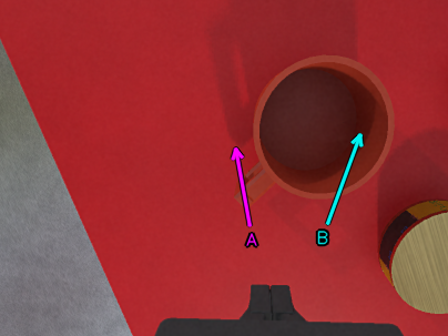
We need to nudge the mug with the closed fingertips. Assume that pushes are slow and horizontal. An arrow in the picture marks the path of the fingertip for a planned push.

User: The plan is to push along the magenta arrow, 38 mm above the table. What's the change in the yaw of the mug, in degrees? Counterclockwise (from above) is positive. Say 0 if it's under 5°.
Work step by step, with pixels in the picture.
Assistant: The push goes from [249, 225] to [235, 149].
In the picture, it goes mostly up.
The center of mass is at [306, 130].
The push's line passes left of the center of mass.
Pushing up, left of the center of mass, turns it clockwise.
Answer: -31
